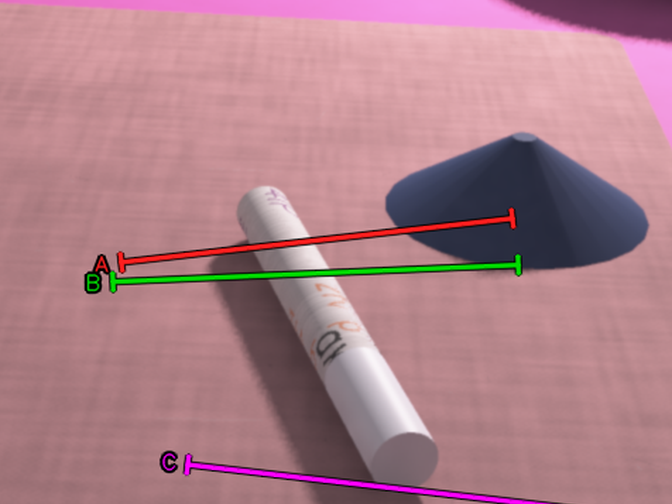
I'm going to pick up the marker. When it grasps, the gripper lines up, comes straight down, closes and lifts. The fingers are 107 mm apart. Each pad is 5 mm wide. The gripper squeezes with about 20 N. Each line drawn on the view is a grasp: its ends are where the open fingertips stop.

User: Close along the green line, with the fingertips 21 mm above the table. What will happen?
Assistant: The fingers miss it, and close on air.
